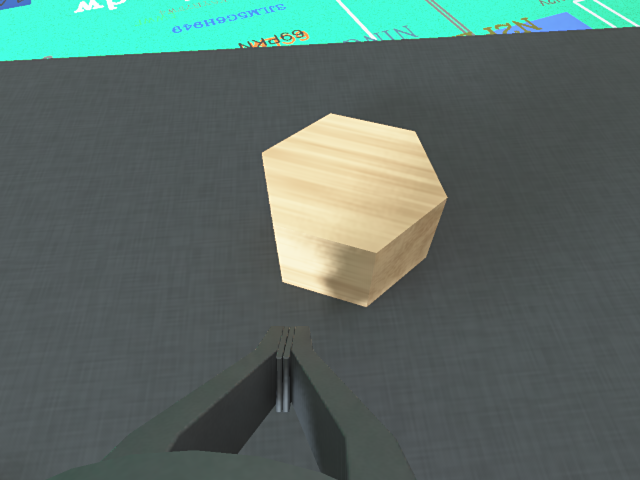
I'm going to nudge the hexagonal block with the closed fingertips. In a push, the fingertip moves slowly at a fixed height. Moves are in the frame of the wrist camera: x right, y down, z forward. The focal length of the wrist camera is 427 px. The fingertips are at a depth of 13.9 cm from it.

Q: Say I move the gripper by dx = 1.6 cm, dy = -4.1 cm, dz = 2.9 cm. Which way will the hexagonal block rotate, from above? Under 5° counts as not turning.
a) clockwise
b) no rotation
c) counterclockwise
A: b

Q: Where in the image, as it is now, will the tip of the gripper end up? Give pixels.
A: (336, 225)

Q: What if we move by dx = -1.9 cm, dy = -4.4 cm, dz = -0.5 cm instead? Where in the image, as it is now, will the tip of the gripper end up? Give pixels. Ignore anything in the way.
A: (229, 214)

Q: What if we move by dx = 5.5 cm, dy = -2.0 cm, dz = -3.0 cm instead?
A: (498, 301)

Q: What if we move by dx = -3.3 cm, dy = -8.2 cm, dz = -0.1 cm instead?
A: (187, 96)

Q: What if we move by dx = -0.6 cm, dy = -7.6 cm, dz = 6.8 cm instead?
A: (288, 156)
